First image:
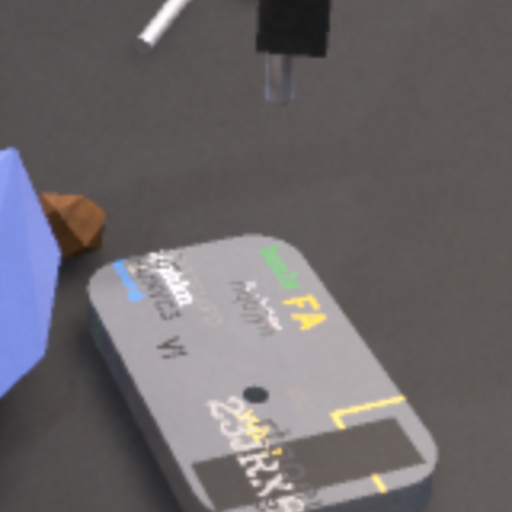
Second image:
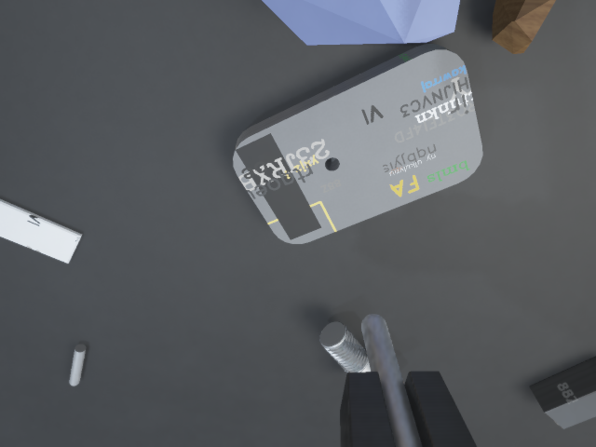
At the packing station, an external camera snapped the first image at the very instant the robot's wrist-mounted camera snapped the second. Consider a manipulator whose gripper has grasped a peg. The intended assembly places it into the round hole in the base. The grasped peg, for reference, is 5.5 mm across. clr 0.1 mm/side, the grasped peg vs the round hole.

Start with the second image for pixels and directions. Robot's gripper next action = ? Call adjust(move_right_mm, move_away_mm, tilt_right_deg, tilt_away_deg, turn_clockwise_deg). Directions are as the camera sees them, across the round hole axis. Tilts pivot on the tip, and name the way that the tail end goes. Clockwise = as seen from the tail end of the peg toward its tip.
adjust(-0.1, 0.0, 0, 0, 0)
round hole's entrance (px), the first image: (255, 395)
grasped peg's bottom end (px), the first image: (277, 104)
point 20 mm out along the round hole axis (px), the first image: (261, 324)
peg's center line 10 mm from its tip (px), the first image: (280, 61)
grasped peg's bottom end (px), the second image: (371, 317)
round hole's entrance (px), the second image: (332, 164)
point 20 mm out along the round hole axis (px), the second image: (338, 190)
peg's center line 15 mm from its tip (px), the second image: (387, 377)
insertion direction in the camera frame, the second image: [-0.04, -0.57, 0.82]
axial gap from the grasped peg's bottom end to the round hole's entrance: 76.0 mm
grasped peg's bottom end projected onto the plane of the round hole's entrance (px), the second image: (332, 164)
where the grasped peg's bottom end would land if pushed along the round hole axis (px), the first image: (255, 394)
